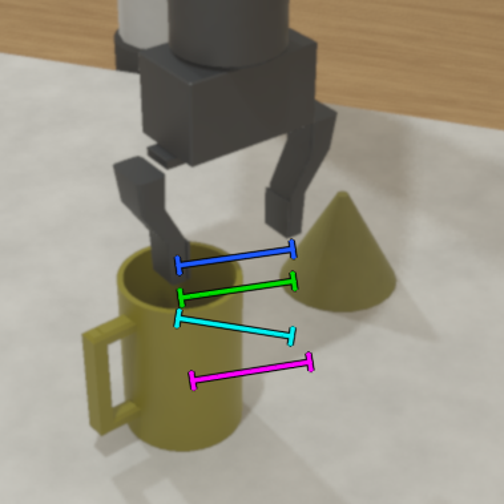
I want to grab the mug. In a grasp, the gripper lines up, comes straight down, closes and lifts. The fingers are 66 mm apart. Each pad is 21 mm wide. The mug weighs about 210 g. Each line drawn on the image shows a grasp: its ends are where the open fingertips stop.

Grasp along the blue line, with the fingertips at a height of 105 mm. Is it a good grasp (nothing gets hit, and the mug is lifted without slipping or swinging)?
No.
